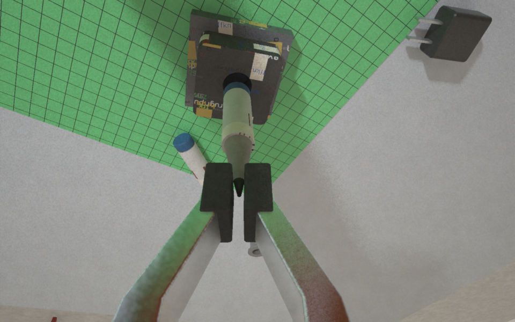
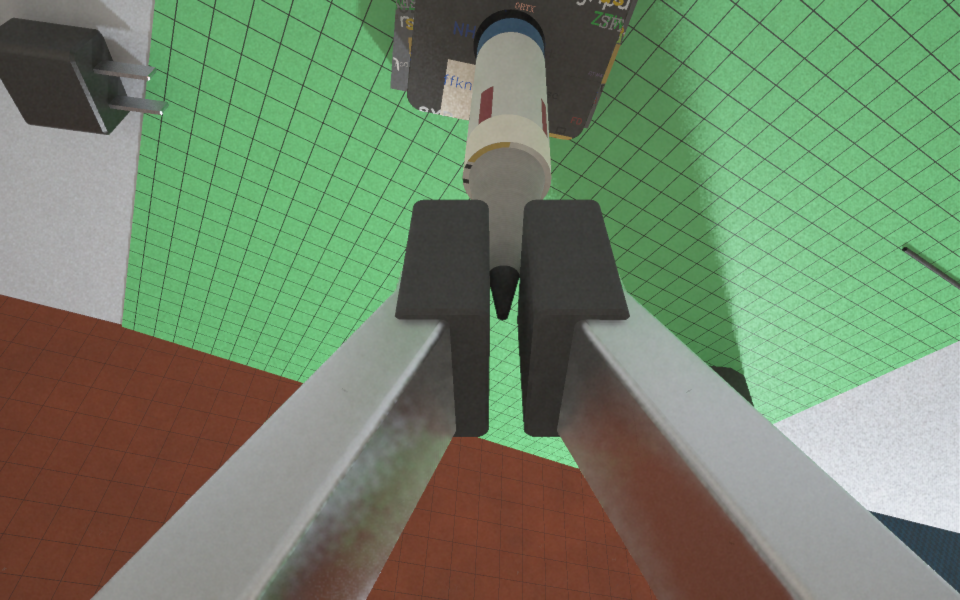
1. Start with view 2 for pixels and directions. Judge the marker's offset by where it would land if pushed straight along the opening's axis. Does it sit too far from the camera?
No.
